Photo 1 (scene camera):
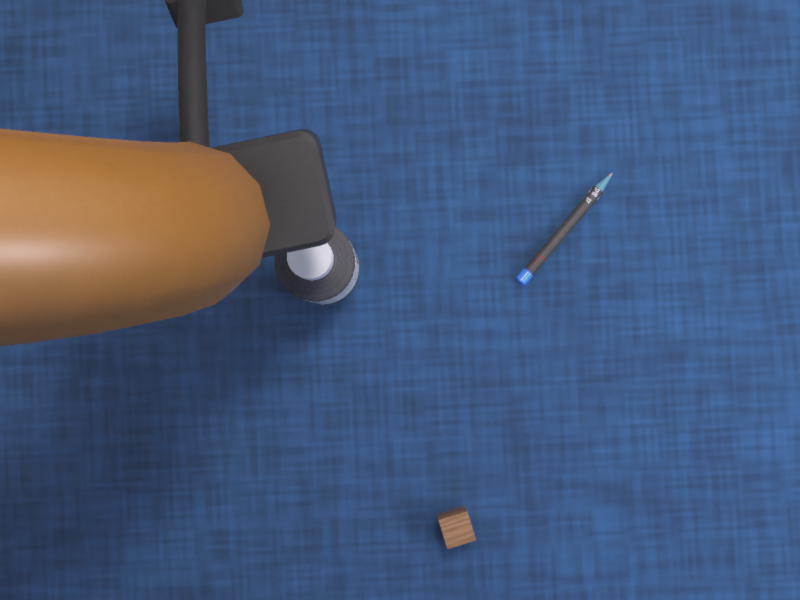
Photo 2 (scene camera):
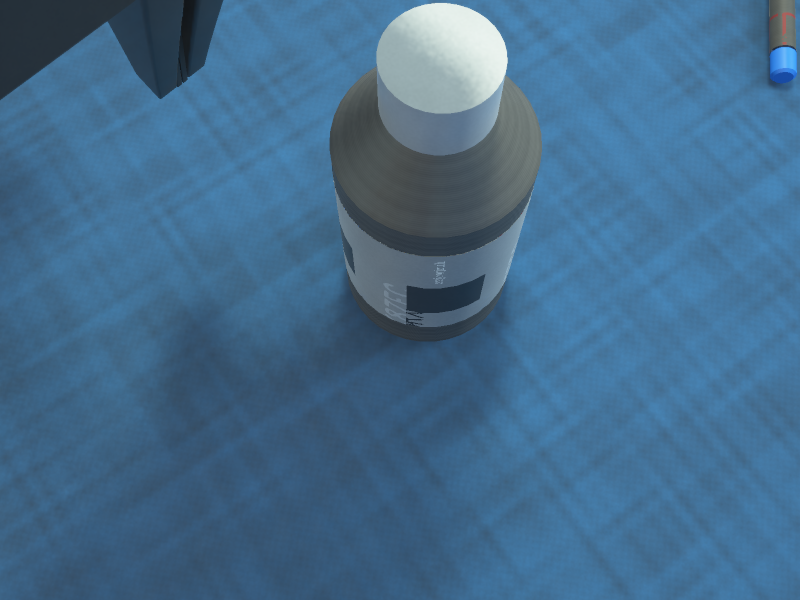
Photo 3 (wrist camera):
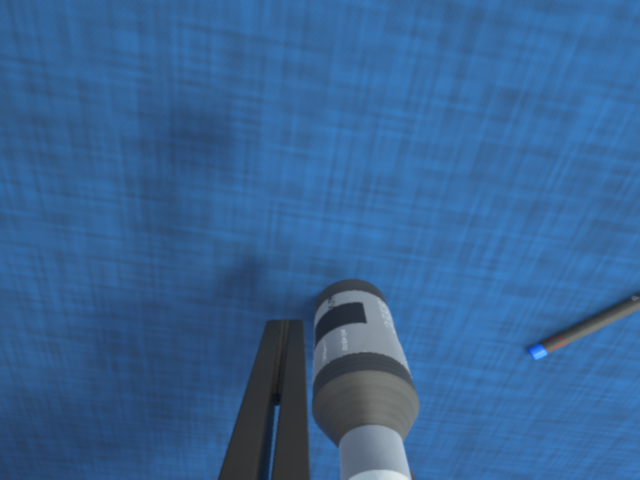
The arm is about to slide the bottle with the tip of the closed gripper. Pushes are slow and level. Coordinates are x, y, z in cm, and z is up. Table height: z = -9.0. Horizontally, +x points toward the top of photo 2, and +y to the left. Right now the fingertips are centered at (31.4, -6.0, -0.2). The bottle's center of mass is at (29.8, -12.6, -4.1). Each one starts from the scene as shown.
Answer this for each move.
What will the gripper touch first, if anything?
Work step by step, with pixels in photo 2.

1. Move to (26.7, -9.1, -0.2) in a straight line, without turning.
Path of the gripper's tip: (170, 70) to (283, 245)
Height above the table: 8.8 cm to 8.8 cm
Nothing is in the way.
Answer: Nothing

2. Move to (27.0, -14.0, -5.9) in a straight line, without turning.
Path of the gripper's tip: (170, 70) to (476, 315)
Height above the table: 8.8 cm to 3.1 cm
After 3.7 cm, a finger hits the bottle at (330, 143).
Answer: The bottle

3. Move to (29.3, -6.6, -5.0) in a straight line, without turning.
Path of the gripper's tip: (170, 70) to (223, 228)
Height above the table: 8.8 cm to 4.0 cm
Nothing is in the way.
Answer: Nothing

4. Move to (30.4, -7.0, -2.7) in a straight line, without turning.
Path of the gripper's tip: (170, 70) to (223, 158)
Height above the table: 8.8 cm to 6.3 cm
Nothing is in the way.
Answer: Nothing
